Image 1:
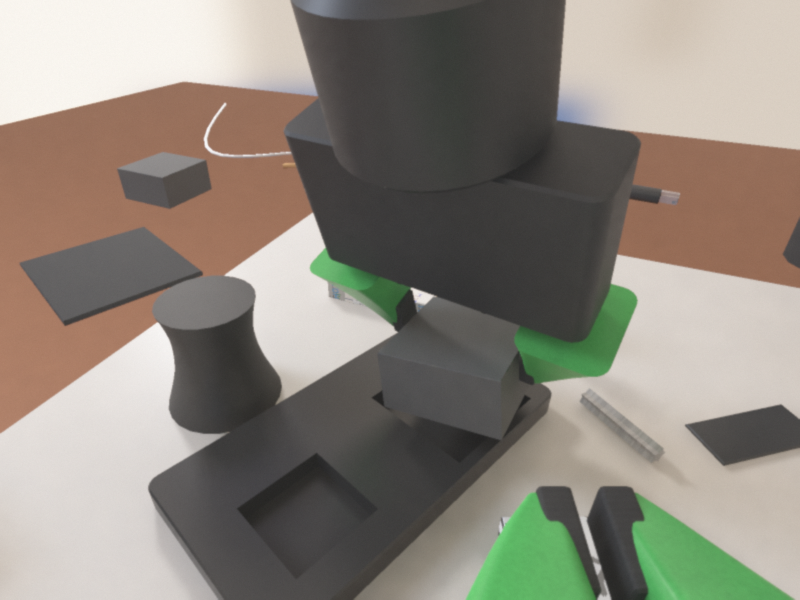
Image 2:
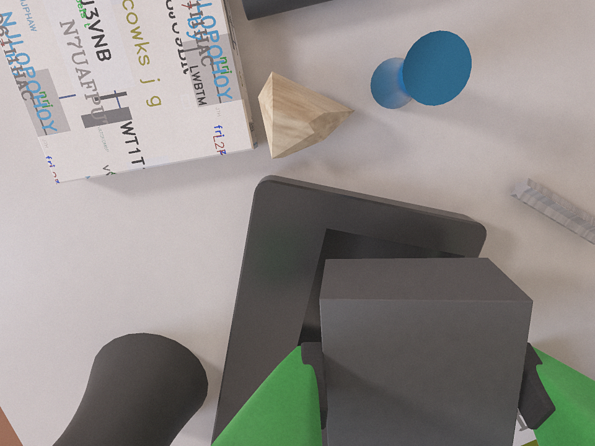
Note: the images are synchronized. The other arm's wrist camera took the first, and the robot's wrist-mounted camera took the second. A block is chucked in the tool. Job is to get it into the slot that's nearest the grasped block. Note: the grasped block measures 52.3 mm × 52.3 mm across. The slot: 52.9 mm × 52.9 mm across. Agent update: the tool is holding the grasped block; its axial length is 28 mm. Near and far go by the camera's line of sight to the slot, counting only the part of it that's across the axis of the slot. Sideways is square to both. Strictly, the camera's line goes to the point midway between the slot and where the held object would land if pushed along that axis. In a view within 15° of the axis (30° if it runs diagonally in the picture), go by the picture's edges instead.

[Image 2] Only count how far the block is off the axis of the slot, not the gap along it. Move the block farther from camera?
No
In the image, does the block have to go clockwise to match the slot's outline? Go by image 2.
Yes.
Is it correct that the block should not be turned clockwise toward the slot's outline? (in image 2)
No
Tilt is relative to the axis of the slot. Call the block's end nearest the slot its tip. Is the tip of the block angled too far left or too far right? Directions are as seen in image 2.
Too far right
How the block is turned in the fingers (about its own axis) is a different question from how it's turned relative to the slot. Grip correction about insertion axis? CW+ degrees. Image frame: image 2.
+4°
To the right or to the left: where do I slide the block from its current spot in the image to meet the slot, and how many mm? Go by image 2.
To the left, 5.2 mm
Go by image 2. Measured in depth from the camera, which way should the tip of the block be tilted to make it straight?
Toward the camera
